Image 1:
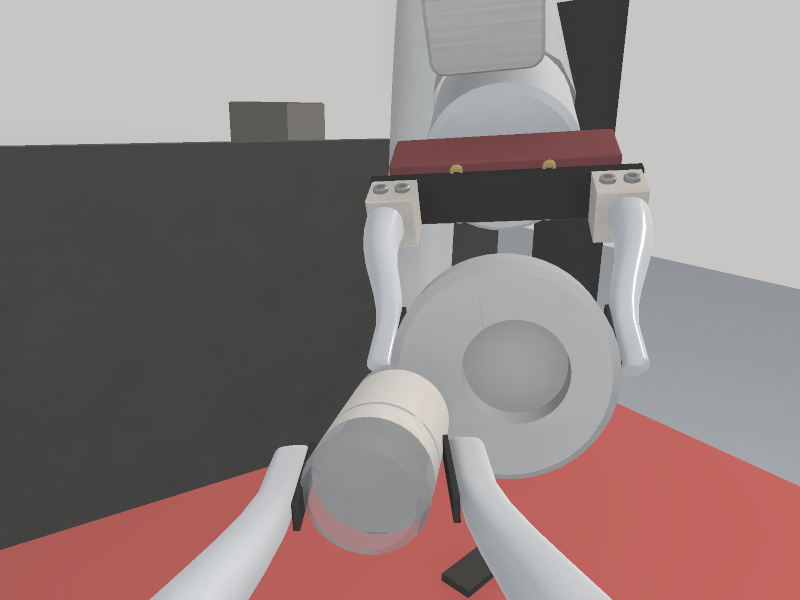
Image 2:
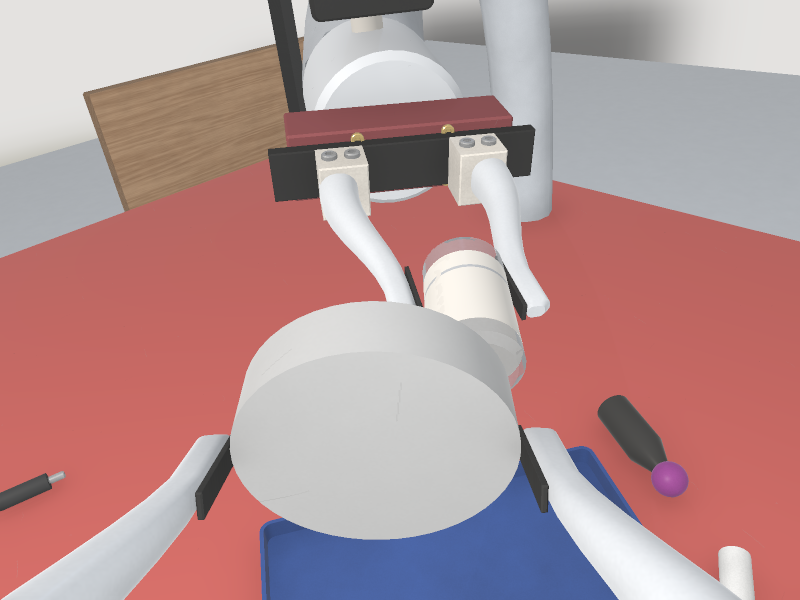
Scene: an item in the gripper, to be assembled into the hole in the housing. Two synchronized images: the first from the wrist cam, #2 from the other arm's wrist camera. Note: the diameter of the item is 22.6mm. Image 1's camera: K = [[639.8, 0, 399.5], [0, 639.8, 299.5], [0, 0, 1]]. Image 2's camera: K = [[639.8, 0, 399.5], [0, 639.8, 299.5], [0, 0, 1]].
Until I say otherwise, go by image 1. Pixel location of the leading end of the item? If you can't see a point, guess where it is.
(402, 408)

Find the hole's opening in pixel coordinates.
(515, 372)

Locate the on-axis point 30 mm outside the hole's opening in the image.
(517, 419)

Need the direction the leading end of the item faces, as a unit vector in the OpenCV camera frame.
[0.16, -0.19, 0.97]

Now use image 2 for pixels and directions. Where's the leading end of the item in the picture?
(478, 373)

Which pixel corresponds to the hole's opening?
(363, 394)

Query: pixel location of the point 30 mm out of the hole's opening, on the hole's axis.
(367, 307)

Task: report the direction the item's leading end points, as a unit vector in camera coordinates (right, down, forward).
[0.01, 0.61, -0.79]

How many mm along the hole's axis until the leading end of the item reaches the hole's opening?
11.0 mm

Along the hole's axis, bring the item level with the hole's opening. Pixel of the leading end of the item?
(484, 409)

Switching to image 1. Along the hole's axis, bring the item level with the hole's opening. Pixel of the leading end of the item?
(409, 392)

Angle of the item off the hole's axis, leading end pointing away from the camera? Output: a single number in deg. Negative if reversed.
0

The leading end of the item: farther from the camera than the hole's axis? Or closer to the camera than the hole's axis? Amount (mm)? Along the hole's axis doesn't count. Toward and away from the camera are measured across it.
Farther, 10.9 mm

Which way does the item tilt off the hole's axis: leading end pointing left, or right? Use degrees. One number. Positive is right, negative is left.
0

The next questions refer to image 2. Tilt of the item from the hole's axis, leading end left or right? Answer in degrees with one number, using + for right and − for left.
0

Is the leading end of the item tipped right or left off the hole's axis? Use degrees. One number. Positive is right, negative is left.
0
